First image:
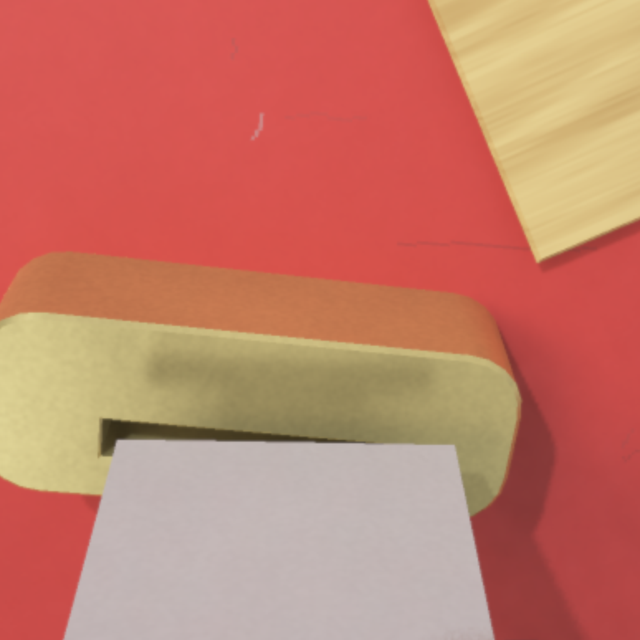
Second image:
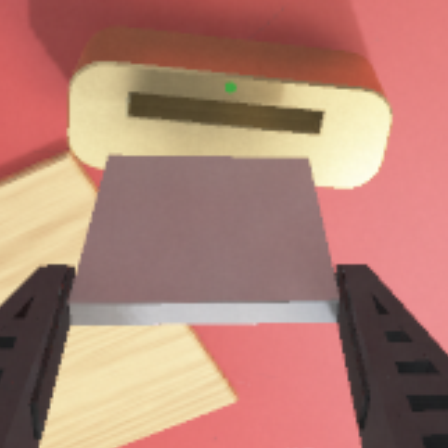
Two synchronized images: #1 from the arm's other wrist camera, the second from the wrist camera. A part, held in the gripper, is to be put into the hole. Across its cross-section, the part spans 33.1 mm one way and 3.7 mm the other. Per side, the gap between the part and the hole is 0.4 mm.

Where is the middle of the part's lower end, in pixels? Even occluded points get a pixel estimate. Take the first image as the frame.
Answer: x=288, y=457

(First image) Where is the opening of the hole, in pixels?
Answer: x=262, y=452

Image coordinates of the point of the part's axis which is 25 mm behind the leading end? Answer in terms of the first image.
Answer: x=283, y=623

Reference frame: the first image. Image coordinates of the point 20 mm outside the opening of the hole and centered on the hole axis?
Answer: x=255, y=565

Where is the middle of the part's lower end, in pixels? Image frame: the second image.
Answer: x=209, y=165

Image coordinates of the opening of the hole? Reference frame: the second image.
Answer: x=226, y=114

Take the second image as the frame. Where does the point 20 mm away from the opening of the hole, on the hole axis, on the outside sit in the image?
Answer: x=228, y=176

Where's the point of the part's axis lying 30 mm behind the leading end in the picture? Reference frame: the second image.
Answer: x=207, y=286

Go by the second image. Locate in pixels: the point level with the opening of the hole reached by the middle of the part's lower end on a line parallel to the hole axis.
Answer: x=210, y=138

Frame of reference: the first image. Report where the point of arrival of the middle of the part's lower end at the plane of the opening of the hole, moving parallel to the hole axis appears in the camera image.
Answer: x=289, y=412

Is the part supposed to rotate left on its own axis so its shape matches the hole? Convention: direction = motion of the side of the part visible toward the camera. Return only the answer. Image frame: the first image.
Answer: No

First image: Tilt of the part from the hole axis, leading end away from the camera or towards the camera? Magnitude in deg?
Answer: Towards, 1 deg

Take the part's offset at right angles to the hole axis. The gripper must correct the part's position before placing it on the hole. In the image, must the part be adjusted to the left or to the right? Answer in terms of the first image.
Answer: To the left

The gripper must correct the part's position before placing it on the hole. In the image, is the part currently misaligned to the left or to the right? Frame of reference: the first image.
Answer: To the right

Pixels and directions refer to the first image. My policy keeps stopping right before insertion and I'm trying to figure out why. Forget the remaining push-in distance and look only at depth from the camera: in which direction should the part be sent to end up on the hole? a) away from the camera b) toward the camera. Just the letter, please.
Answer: a

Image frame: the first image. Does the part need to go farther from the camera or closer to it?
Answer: Farther from the camera, by 5.1 mm.
